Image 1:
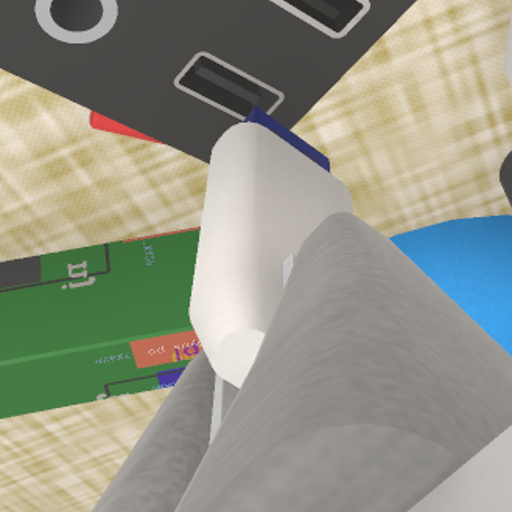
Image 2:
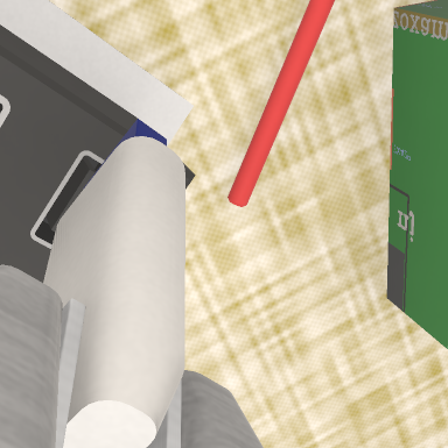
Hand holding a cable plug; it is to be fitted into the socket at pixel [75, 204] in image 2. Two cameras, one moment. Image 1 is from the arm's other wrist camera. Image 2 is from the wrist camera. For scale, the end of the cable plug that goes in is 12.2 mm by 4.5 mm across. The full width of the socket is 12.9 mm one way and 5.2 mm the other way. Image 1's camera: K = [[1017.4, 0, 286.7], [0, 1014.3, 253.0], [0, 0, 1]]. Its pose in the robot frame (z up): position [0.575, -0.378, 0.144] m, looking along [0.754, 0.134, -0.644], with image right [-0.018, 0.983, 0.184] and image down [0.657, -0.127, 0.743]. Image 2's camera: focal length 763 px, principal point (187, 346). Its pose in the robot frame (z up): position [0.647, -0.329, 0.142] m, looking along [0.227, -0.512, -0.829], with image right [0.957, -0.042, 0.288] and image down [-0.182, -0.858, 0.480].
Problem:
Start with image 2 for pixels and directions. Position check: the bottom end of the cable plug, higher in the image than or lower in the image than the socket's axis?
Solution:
Higher
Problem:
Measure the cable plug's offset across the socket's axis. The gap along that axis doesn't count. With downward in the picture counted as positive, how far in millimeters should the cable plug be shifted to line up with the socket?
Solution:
+6.3 mm
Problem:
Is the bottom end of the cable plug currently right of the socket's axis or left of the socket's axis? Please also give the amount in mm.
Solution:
5.9 mm right
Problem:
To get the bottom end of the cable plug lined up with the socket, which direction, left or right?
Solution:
Left
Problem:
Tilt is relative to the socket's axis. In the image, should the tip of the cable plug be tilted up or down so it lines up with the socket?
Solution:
down
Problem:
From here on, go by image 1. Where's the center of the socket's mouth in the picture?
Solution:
(230, 89)
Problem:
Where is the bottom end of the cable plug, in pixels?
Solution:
(282, 144)
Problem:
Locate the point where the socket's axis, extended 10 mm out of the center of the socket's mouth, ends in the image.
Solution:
(242, 142)
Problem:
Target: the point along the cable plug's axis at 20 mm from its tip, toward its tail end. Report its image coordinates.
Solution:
(282, 221)
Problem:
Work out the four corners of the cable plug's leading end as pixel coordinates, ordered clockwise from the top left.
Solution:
(256, 104), (329, 158), (308, 182), (234, 130)
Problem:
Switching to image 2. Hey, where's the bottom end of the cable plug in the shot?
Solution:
(124, 163)
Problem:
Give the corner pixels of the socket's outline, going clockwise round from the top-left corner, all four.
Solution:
(85, 153), (117, 173), (66, 252), (33, 234)
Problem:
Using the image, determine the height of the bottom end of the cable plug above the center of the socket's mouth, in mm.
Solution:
4.6
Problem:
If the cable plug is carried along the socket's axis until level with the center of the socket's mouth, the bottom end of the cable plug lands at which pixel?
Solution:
(116, 153)
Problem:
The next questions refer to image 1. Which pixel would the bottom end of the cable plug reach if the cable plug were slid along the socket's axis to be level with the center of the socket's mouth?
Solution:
(276, 121)
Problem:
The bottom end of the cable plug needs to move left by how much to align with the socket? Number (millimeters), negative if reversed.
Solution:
4.8
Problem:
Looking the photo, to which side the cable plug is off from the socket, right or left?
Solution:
Right
